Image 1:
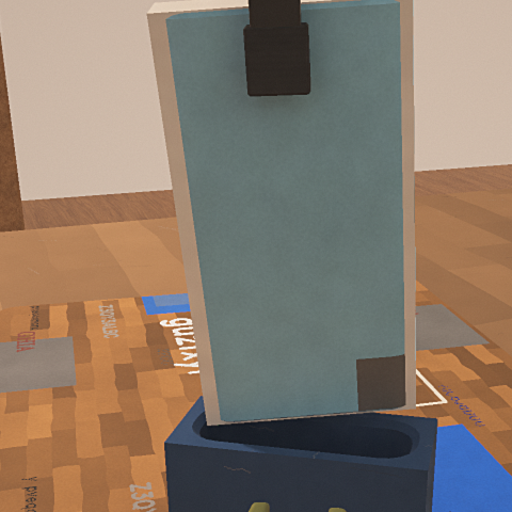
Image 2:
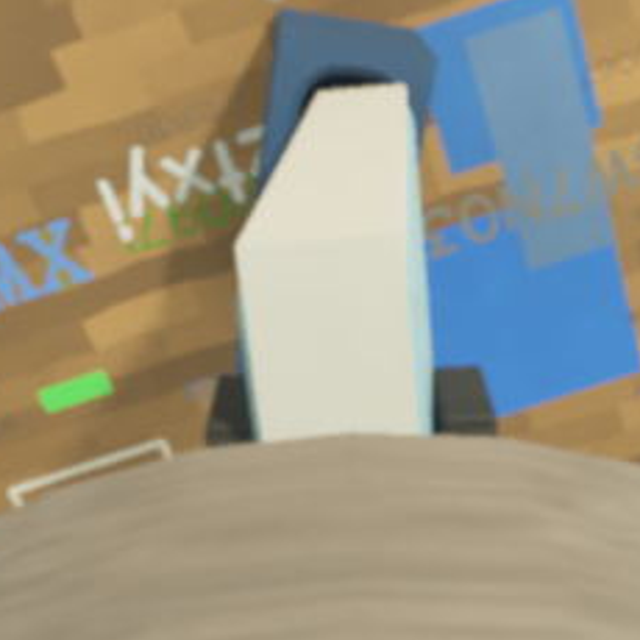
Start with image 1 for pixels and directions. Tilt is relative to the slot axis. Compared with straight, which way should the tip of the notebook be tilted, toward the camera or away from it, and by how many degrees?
Toward the camera, 7°
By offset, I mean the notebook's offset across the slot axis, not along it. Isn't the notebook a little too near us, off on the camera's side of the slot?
No
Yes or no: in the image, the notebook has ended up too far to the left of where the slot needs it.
No
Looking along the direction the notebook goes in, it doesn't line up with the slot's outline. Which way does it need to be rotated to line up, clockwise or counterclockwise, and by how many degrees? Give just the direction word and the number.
clockwise 15
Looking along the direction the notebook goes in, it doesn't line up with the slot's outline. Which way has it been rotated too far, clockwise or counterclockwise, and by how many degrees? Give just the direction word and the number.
counterclockwise 15
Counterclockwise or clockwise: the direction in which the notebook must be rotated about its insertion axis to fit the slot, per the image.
clockwise
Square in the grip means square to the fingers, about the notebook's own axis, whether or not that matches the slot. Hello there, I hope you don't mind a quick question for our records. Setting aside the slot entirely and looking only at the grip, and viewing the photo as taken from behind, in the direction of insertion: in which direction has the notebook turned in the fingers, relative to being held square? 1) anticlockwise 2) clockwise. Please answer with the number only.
1
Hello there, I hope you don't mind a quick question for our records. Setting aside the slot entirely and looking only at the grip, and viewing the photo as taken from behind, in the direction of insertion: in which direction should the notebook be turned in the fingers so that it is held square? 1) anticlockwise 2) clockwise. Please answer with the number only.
2
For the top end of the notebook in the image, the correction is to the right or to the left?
right
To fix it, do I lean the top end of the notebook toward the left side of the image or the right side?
Right side
